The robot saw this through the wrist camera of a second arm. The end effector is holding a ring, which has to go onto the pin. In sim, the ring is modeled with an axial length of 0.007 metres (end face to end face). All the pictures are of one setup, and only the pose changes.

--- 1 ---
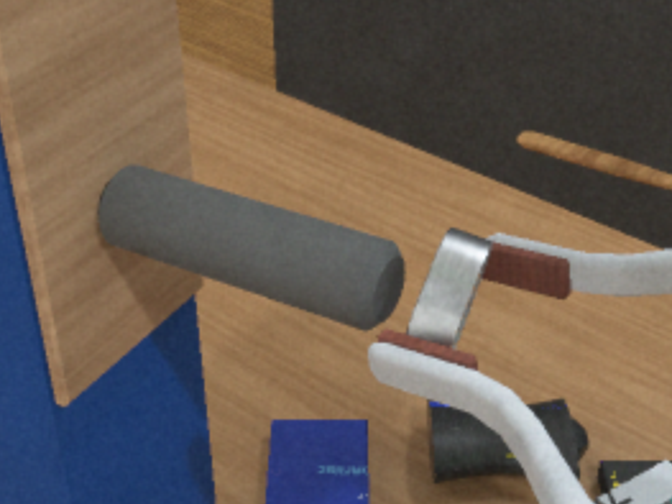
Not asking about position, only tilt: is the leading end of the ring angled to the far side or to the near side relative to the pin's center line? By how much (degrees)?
16 degrees to the near side

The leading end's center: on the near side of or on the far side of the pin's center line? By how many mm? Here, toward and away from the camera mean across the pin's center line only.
0 mm

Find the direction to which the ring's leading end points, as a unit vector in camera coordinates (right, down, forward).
[-0.92, -0.35, 0.18]

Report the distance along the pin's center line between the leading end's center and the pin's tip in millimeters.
6 mm

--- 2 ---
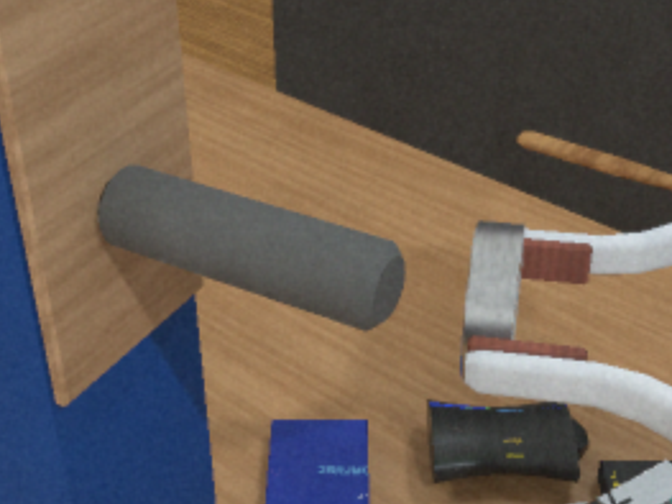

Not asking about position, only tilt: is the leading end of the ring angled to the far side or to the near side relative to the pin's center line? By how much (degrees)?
14 degrees to the near side

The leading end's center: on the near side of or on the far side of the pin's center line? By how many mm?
2 mm to the near side

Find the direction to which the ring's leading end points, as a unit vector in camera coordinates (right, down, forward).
[-0.97, -0.10, 0.21]

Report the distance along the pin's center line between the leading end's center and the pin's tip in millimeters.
14 mm
